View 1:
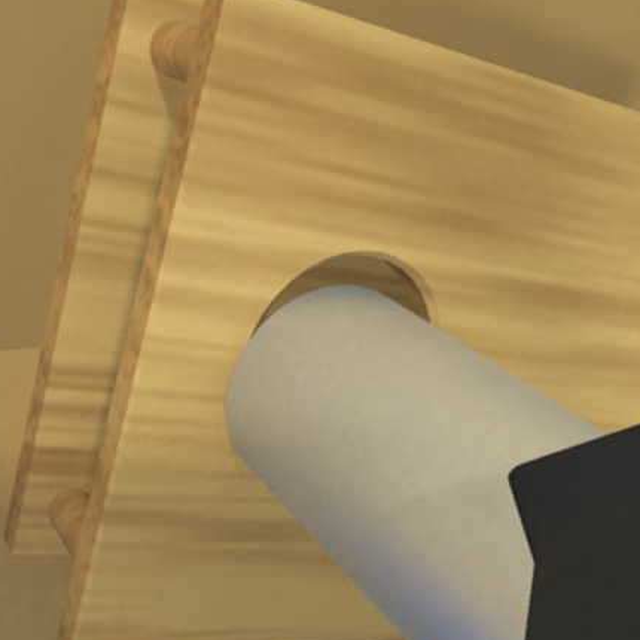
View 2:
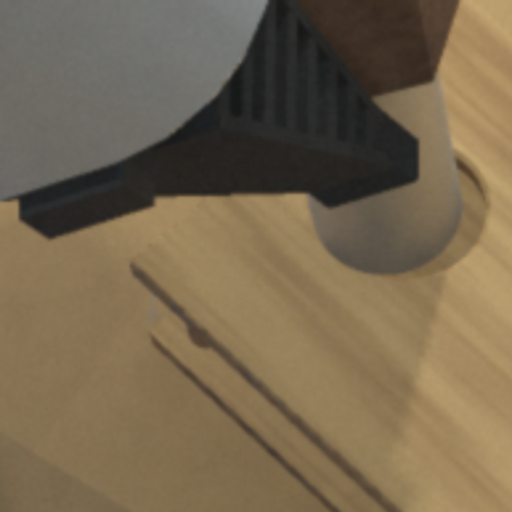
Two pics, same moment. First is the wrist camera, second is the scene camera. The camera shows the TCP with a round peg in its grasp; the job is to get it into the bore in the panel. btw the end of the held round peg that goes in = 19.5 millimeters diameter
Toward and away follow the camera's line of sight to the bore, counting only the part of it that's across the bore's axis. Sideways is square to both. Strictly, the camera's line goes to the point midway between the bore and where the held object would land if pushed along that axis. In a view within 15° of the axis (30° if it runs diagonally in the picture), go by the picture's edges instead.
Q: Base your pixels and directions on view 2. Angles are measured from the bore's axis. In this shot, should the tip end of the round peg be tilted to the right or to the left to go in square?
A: It should be tilted to the left.

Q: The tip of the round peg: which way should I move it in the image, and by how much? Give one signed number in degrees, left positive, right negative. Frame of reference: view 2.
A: 2°

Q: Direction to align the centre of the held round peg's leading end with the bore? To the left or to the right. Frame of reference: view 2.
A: Right

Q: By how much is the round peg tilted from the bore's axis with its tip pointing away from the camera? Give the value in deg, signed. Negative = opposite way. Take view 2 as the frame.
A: 1

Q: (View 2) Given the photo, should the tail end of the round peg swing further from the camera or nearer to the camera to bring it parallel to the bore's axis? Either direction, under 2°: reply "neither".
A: neither

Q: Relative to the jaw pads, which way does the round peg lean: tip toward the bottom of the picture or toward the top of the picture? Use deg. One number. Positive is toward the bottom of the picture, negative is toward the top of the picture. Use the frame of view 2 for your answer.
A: -1
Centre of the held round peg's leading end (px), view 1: [324, 388]
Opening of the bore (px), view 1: [344, 364]
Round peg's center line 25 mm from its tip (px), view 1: [502, 536]
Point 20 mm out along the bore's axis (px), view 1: [488, 461]
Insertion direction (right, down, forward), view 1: [-0.43, -0.40, 0.81]
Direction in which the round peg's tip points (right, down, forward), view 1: [-0.41, -0.44, 0.80]
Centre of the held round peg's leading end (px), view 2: [387, 207]
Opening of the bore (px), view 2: [409, 208]
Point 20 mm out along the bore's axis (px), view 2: [399, 127]
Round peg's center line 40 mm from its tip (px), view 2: [350, 44]
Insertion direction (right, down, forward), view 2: [-0.01, 0.35, 0.94]
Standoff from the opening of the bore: 0.6 mm
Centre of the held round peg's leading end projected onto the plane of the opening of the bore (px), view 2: [387, 209]
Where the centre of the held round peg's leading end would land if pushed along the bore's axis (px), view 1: [321, 386]
